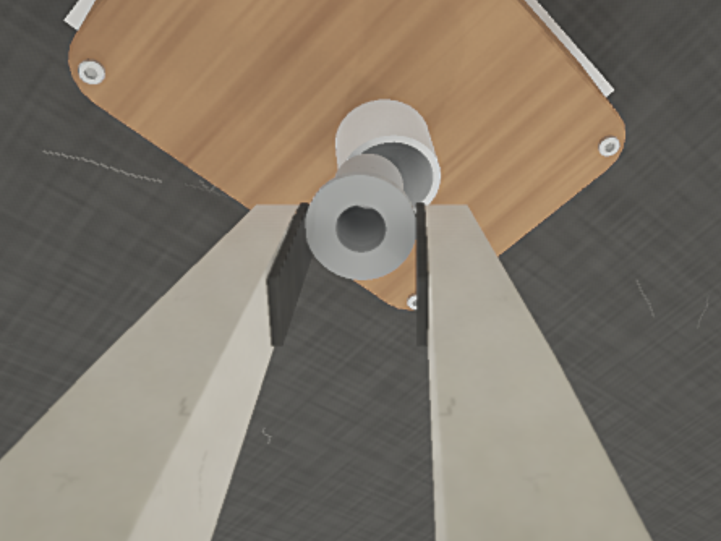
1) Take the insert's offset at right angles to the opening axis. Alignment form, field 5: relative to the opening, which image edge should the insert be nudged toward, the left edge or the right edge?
Right edge
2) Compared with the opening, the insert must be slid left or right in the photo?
Right
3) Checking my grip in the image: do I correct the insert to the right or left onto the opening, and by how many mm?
Right, 4.1 mm
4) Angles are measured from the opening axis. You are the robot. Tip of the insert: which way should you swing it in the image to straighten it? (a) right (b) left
b
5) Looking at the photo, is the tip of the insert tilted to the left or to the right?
To the right.
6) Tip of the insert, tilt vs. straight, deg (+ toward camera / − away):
-17°
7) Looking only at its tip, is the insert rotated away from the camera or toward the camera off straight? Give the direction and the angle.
Away from the camera, 17°
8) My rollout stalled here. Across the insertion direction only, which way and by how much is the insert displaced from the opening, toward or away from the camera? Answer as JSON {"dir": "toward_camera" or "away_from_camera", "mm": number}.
{"dir": "toward_camera", "mm": 1.3}
